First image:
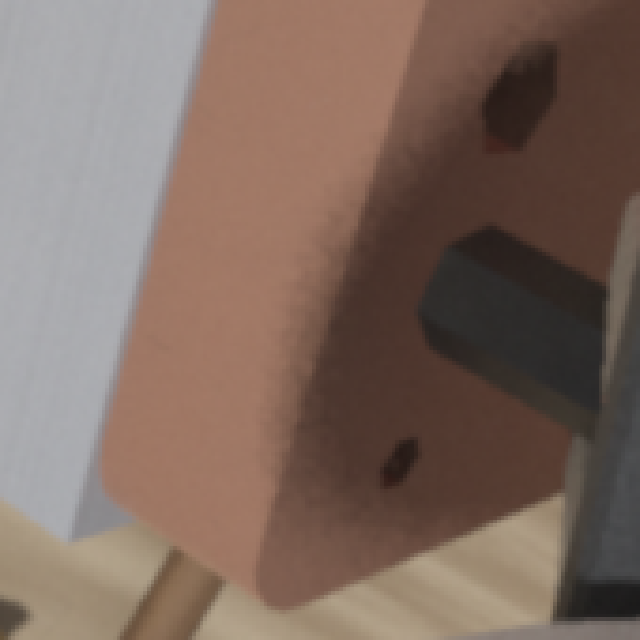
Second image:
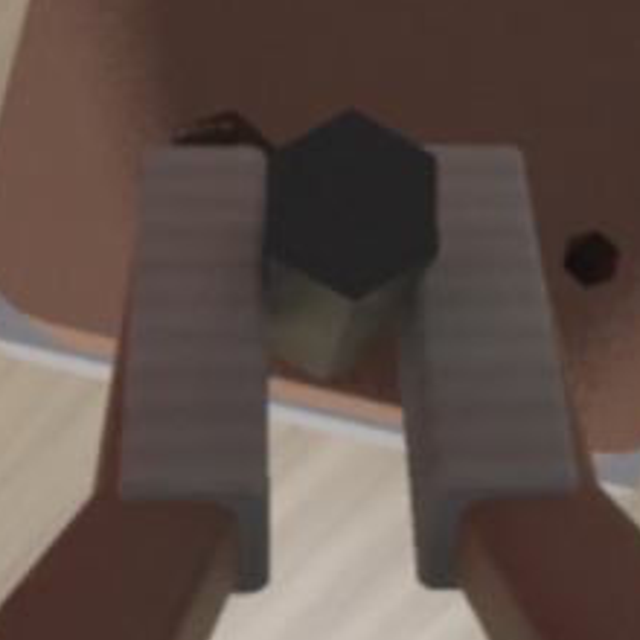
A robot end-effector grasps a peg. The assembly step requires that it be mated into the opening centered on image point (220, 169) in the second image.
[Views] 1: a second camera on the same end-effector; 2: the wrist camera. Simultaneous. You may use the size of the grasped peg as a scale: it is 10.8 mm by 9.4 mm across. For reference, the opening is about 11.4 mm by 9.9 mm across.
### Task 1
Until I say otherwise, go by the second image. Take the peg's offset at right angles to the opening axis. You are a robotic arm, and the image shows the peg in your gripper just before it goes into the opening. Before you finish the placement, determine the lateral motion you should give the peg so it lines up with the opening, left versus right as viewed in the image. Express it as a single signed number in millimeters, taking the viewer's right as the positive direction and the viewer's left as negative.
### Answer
-9.0 mm
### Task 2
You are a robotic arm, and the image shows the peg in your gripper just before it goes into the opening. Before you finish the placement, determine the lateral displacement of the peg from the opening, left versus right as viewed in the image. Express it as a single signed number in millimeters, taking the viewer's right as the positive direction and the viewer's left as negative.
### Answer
+9.0 mm
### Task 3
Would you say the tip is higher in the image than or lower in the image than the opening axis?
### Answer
Lower
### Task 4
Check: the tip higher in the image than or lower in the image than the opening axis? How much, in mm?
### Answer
14.6 mm lower
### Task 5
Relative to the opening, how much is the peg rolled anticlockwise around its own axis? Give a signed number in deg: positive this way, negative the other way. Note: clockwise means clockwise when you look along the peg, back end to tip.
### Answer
14
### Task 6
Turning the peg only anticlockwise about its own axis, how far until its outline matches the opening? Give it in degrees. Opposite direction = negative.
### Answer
-14
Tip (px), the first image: (459, 286)
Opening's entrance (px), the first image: (521, 97)
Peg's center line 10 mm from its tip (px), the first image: (563, 344)
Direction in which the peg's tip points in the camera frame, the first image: [-0.82, -0.46, 0.35]
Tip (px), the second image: (322, 317)
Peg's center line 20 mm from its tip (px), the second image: (333, 277)
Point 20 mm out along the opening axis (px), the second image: (211, 104)
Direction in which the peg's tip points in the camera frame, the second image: [-0.04, 0.08, 1.00]
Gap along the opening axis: 7.0 mm
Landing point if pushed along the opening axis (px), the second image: (319, 328)
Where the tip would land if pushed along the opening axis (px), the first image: (390, 246)
